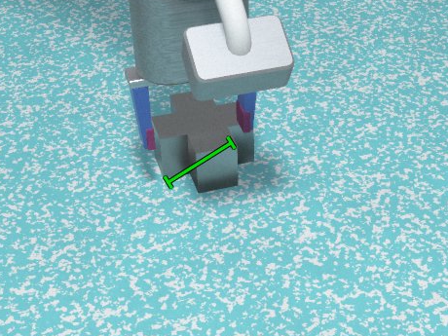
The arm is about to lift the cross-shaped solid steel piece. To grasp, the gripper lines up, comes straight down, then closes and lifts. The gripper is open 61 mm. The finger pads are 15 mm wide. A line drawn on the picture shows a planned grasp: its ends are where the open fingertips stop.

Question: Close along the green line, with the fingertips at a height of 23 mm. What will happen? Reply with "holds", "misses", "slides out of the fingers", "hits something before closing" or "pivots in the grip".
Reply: hits something before closing
